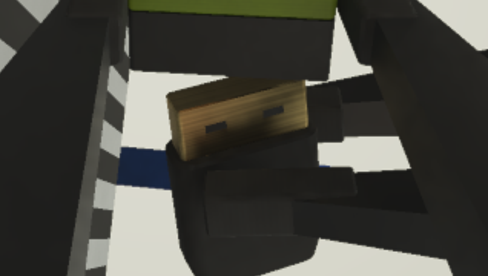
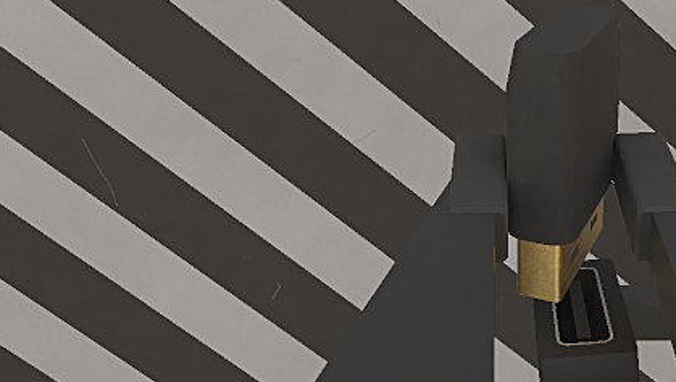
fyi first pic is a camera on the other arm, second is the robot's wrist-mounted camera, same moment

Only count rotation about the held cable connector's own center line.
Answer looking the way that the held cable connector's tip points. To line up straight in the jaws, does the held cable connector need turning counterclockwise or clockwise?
counterclockwise
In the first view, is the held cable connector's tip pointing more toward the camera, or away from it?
toward
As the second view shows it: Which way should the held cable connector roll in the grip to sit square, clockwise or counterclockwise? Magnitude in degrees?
22 degrees counterclockwise
